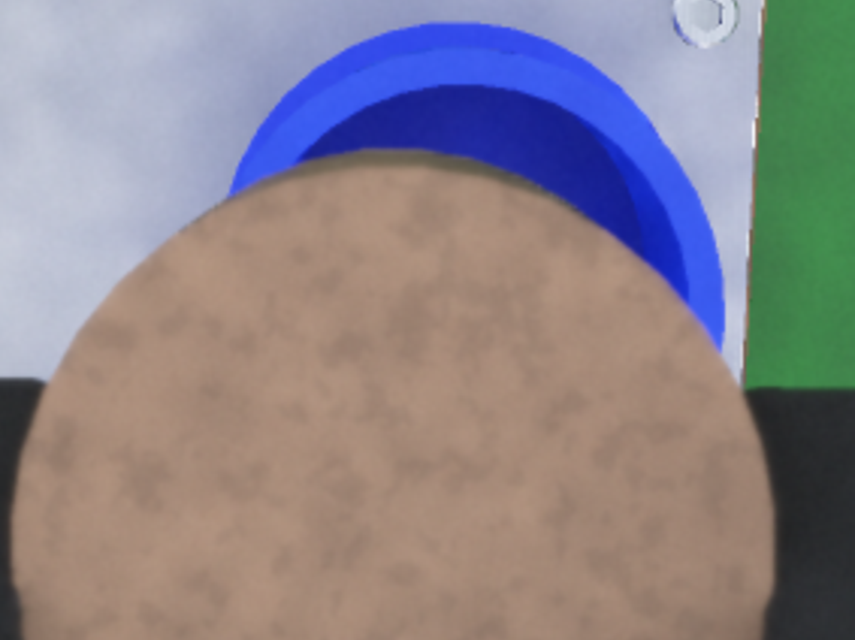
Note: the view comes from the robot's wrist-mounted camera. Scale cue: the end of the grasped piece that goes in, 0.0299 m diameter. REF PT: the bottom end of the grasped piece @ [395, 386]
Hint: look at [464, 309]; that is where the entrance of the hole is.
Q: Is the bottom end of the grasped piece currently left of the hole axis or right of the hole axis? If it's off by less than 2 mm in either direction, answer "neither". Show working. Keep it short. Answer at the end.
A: Leading end at [395, 386], hole at [464, 309]
Gap along the axis ≈ 25.9 mm
Pushed straight in, it lands at [400, 320]
Its miss has a component of 64.2 px left
Scale that way ≈ 14.66 px/mm
Offset = 64.2 / 14.66 = 4.4 mm
Final answer: Left
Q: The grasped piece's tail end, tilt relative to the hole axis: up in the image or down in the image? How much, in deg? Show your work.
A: Leading end at [395, 386]
20 mm back along its center line: [393, 485]
If it were straight, that would be at [389, 460]
The difference has a component of 24.5 px down in the image
At about 21.9 px/mm, that's 24.5 / 21.9 = 1.1 mm
Its tail end leans asin(1.1 / 20) = 3° that way, so its leading end points up in the image
Final answer: 3 degrees down
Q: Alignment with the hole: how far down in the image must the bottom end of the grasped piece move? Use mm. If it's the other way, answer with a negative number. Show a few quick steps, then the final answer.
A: Leading end at [395, 386], hole at [464, 309]
Gap along the axis ≈ 25.9 mm
Pushed straight in, it lands at [400, 320]
Its miss has a component of 12.0 px down in the image
Scale that way ≈ 14.72 px/mm
Offset = 12.0 / 14.72 = 0.8 mm
Final answer: -0.8
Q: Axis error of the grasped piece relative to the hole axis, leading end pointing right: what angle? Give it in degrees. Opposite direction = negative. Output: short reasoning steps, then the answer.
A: Leading end at [395, 386]
20 mm back along its center line: [393, 485]
If it were straight, that would be at [389, 460]
The difference has a component of 4.1 px right
At about 21.73 px/mm, that's 4.1 / 21.73 = 0.2 mm
Its tail end leans asin(0.2 / 20) = 1° that way, so its leading end points left
Final answer: -1
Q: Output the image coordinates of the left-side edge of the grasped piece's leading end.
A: [193, 386]
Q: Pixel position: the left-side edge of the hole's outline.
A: [239, 308]
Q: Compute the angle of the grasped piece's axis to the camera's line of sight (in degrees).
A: 13
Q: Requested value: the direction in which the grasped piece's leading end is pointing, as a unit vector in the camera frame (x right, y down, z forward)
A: [0.01, -0.02, 1.00]
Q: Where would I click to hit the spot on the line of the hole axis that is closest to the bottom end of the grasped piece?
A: [473, 371]
